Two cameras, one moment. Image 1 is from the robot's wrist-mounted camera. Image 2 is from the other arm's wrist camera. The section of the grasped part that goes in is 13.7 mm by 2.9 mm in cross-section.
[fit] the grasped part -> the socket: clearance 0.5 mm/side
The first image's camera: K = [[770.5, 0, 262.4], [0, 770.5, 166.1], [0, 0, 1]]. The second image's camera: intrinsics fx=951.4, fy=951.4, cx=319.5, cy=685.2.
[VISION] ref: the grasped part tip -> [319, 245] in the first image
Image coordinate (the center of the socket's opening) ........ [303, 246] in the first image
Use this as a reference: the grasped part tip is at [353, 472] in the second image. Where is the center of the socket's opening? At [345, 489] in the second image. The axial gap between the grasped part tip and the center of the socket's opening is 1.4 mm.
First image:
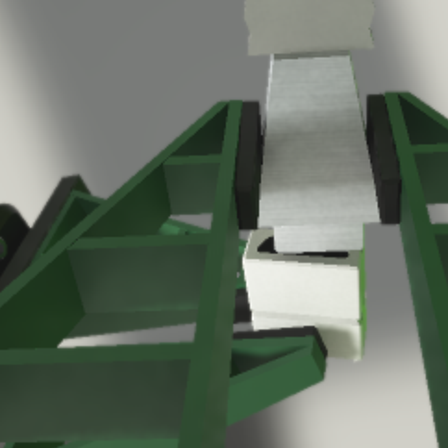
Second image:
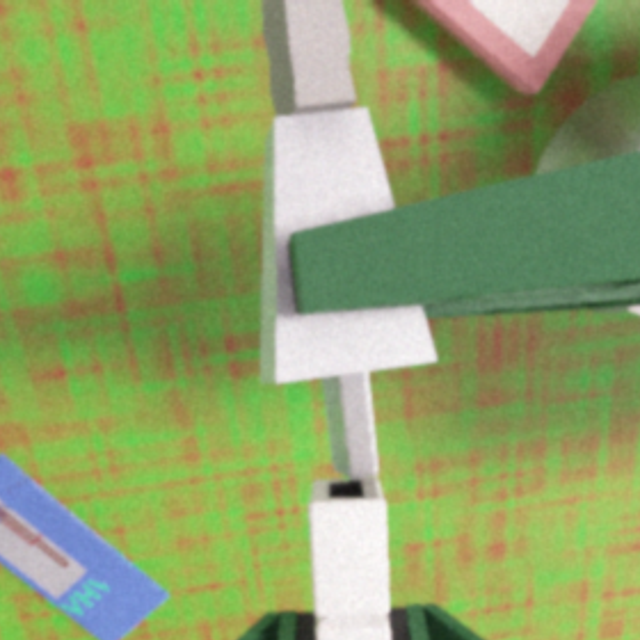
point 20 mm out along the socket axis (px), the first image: [294, 146]
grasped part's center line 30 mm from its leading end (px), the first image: [311, 74]
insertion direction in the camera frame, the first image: [0.10, 0.78, 0.62]
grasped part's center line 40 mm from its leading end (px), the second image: [306, 64]
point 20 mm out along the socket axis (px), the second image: [336, 293]
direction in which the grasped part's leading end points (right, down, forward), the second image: [0.13, 0.94, 0.32]
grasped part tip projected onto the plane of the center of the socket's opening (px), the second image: [354, 485]
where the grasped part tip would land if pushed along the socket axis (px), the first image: [320, 252]
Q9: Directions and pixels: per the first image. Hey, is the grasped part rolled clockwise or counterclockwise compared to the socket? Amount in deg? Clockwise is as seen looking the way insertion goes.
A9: counterclockwise, 10°
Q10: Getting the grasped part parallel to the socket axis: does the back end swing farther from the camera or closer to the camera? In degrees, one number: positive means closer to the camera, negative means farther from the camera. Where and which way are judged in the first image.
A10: 4
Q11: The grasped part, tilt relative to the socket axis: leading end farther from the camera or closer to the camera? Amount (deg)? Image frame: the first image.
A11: closer, 4°
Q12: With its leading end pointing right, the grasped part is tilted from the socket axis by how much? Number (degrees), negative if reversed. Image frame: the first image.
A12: -1
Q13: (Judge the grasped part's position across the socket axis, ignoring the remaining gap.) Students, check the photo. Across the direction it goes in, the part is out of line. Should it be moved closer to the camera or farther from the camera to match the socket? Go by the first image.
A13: Farther
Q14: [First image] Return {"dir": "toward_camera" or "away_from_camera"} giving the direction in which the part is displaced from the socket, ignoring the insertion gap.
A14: {"dir": "toward_camera"}
